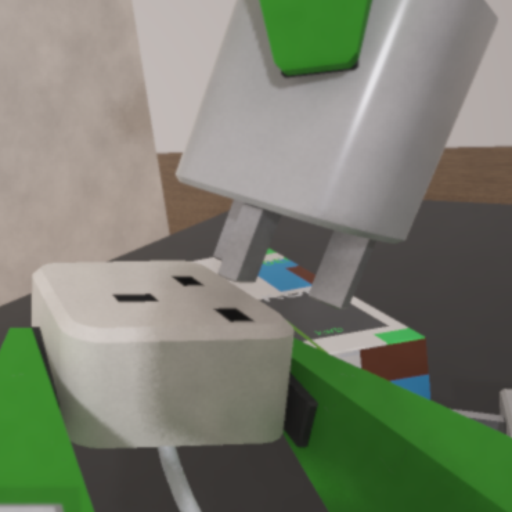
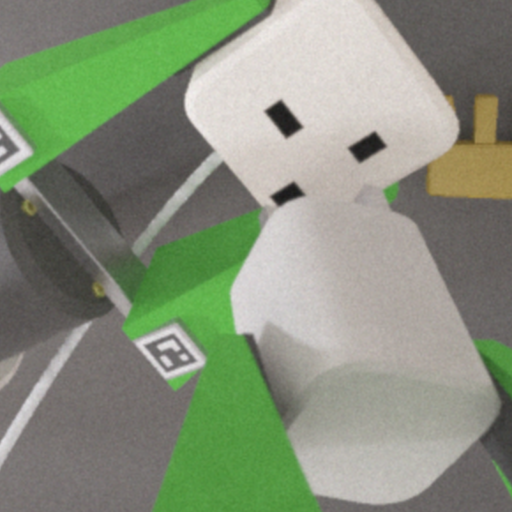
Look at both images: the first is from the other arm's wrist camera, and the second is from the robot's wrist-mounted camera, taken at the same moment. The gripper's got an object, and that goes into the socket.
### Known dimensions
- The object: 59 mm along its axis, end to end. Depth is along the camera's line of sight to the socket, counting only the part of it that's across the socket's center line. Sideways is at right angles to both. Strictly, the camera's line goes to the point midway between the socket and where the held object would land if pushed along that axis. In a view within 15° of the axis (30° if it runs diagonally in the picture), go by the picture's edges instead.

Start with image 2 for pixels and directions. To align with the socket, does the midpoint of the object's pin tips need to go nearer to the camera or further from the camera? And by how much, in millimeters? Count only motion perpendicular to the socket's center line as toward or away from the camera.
Nearer, 17.0 mm

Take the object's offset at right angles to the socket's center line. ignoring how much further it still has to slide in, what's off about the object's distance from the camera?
it's too far

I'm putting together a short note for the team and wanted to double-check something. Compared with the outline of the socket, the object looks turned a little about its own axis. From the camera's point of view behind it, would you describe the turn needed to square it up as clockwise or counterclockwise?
Clockwise

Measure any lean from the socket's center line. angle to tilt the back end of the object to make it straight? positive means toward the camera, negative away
+13.6°

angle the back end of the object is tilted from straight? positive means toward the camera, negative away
-13.6°

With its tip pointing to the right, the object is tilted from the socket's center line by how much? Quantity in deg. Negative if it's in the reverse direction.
-7.6

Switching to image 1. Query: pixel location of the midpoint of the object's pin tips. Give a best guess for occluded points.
(253, 280)

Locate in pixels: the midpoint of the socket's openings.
(167, 297)

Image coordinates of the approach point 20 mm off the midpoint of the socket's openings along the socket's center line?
(173, 211)

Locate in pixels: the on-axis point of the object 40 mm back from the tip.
(324, 94)

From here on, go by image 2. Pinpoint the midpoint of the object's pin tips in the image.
(306, 219)

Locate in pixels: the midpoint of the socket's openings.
(302, 142)

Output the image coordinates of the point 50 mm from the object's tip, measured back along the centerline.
(360, 397)

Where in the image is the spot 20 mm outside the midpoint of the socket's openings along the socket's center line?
(306, 178)

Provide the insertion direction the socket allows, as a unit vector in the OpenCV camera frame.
[0.22, -0.42, 0.88]

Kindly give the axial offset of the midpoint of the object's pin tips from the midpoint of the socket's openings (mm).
6.7 mm

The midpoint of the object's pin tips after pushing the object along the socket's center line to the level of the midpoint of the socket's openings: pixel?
(305, 206)

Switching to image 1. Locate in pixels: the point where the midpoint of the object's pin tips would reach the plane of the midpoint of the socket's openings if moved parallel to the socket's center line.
(250, 311)
